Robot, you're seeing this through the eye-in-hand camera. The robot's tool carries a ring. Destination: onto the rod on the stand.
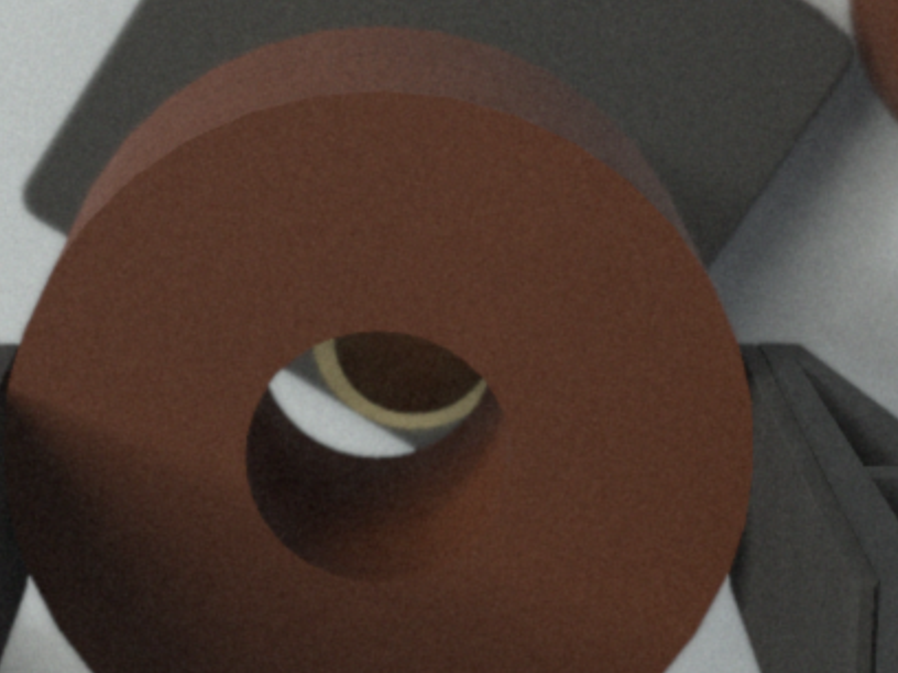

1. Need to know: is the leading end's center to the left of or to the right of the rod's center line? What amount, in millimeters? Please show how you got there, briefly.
Leading end at (378, 346), rod at (414, 338)
Gap along the axis ≈ 1.9 mm
Pushed straight on, it lands at (378, 336)
Its miss has a component of 36.0 px left
Scale that way ≈ 15.82 px/mm
Offset = 36.0 / 15.82 = 2.3 mm
Final answer: Left, 2.3 mm

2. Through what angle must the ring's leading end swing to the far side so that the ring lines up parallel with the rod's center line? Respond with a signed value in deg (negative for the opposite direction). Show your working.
If it were straight, the ring would be seen about 18° from end-on
It's seen about 19° from end-on
Its rear end leans 19 - 18 = 1° to the far side, so its leading end points to the near side
Final answer: +1

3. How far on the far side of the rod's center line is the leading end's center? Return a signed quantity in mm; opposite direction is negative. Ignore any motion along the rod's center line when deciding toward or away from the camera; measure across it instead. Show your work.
Leading end at (378, 346), rod at (414, 338)
Gap along the axis ≈ 1.9 mm
Pushed straight on, it lands at (378, 336)
Its miss has a component of 2.5 px to the near side
Scale that way ≈ 15.1 px/mm
Offset = 2.5 / 15.1 = 0.2 mm
Final answer: -0.2

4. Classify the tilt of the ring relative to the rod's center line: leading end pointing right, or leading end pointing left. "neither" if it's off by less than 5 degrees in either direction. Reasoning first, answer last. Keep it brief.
Leading end at (378, 346)
10 mm back along its center line: (378, 402)
If it were straight, that would be at (378, 401)
The difference has a component of 0.2 px right
At about 17.23 px/mm, that's 0.2 / 17.23 = 0.0 mm
Its rear end leans asin(0.0 / 10) = 0° that way
Final answer: neither

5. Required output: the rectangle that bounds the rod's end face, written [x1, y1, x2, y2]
[333, 261, 494, 414]

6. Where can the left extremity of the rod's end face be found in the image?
(333, 340)

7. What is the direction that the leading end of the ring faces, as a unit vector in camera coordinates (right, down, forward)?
[0.00, -0.21, 0.98]
